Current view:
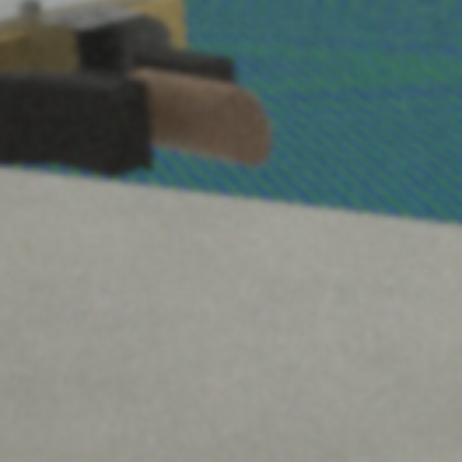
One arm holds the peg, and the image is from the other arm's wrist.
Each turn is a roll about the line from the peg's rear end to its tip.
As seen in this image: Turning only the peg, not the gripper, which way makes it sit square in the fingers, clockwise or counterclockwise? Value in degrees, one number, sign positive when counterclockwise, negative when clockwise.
-26.5
